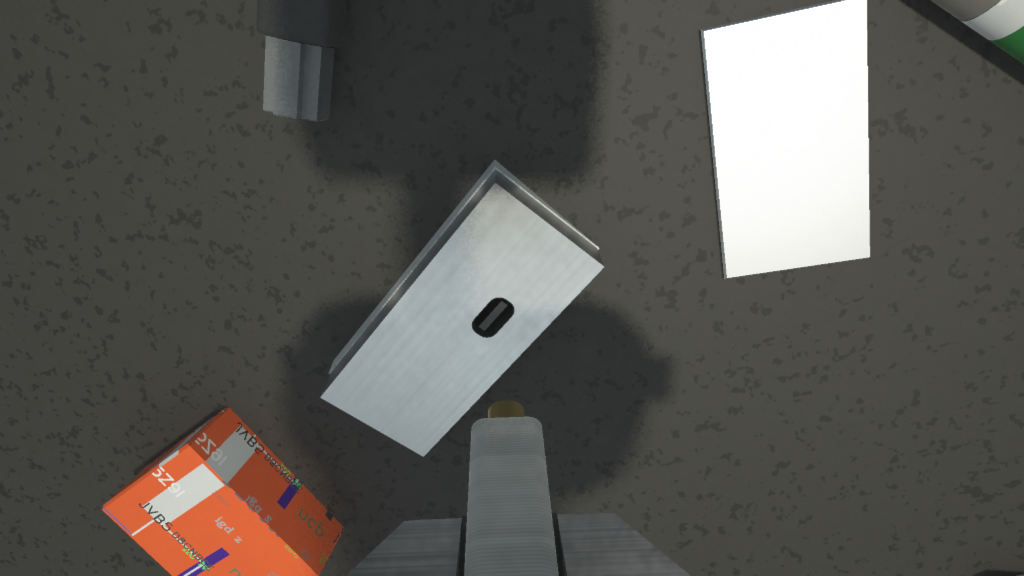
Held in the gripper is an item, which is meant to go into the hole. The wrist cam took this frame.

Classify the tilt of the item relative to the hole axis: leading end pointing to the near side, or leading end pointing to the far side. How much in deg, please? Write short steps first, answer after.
If it were straight, the item would be seen about 39° from end-on
It's seen about 39° from end-on
Its tail end leans 39 - 39 = 0°
So: 0 degrees
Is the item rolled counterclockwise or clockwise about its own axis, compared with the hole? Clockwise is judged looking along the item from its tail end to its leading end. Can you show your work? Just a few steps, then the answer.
Across its leading end, its midline runs from [488, 426] to [524, 425]
Matched to the hole, that would run from [492, 417] to [520, 434]
So it's rolled about 40° counterclockwise
So: Counterclockwise
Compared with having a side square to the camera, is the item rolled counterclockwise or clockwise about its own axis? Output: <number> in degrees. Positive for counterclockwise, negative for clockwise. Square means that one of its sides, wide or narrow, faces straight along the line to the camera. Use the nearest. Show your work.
Across its leading end, its midline runs from [488, 426] to [524, 425]
Square to the camera, that would run from [488, 426] to [524, 425]
So it's rolled about 0°
So: 0
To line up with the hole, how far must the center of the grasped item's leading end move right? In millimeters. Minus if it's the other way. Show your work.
Leading end at [506, 426], hole at [493, 317]
Gap along the axis ≈ 40.2 mm
Pushed straight in, it lands at [503, 306]
Its miss has a component of 10.9 px right
Scale that way ≈ 4.56 px/mm
Offset = 10.9 / 4.56 = 2.4 mm
So: -2.4
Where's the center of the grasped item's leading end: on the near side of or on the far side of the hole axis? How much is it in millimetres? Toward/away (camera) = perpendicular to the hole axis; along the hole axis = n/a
2.9 mm to the near side
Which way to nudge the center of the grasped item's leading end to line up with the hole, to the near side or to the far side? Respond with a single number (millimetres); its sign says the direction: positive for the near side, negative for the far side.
-2.9
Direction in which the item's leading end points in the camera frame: [-0.03, -0.44, 0.90]
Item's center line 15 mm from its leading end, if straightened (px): [508, 497]
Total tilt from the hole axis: 1 degree
